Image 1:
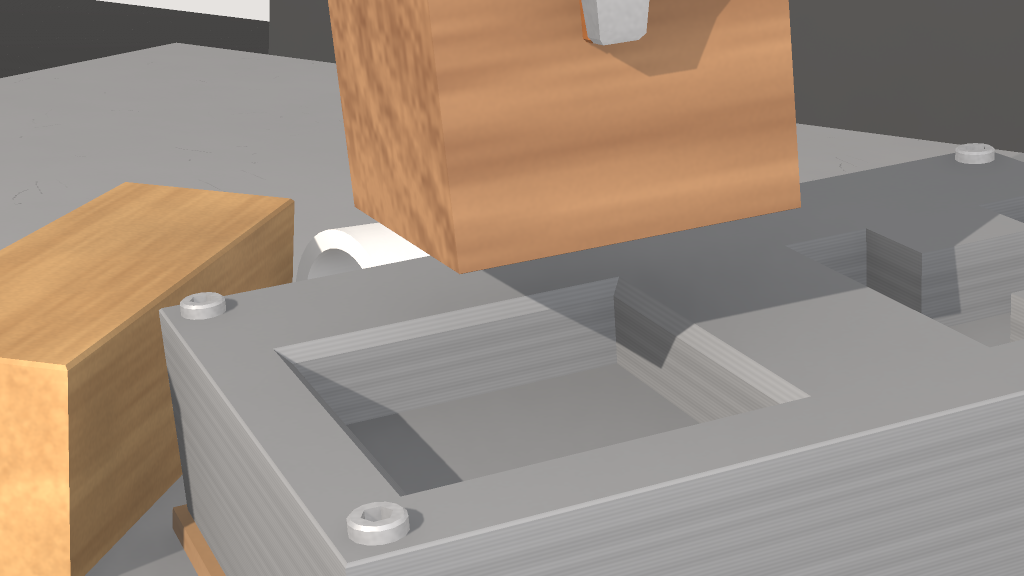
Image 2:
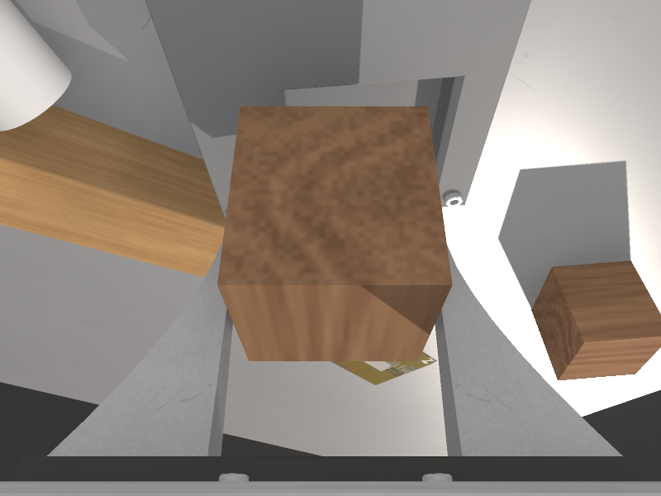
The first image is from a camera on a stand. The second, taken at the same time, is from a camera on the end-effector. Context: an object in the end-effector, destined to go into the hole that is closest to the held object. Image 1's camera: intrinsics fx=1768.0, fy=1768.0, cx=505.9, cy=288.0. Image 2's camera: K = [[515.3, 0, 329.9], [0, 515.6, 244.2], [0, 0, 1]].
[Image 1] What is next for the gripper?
Tilt the object's tail end 4° towards the camera, pivoting on its leading end. Move the object 6.6 mm left and 15.4 mm towards the camera. Then push it straight in.
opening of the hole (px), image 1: (525, 371)
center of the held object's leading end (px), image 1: (564, 207)
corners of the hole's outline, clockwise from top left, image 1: (291, 350), (612, 282), (788, 394), (411, 485)
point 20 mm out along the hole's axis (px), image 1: (514, 221)
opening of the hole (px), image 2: (367, 147)
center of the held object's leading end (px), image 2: (333, 166)
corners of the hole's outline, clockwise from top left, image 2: (282, 95), (456, 81), (432, 188), (297, 199)
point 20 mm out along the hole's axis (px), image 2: (374, 198)
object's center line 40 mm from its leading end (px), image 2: (334, 296)
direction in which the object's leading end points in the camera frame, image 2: [0.00, -0.86, 0.52]
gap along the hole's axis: 16.7 mm
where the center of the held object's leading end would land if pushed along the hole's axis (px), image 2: (329, 123)
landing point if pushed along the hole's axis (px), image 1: (572, 325)
